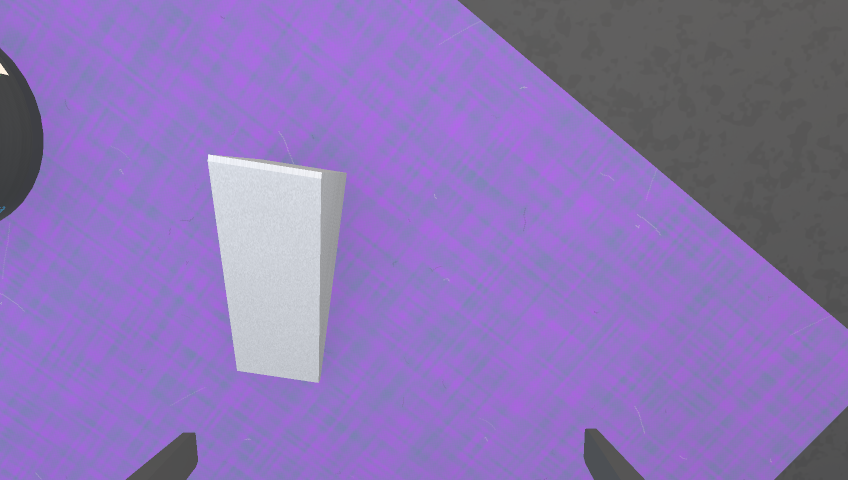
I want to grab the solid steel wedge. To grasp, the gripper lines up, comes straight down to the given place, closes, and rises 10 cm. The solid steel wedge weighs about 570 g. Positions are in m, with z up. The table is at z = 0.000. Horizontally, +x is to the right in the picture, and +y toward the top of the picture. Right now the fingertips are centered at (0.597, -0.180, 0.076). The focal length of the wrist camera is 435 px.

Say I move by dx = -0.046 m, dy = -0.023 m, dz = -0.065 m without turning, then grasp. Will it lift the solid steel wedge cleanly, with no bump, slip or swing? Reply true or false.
false

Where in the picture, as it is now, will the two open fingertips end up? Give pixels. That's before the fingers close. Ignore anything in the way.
(170, 400) and (411, 397)

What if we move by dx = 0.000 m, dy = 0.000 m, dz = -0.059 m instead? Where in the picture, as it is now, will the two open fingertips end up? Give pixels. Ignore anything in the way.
(273, 353) and (528, 350)

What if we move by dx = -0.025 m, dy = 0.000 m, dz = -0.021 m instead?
(150, 404) and (476, 401)

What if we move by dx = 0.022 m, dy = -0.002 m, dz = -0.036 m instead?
(318, 385) and (611, 382)

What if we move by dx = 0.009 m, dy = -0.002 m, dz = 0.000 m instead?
(233, 452) and (620, 448)
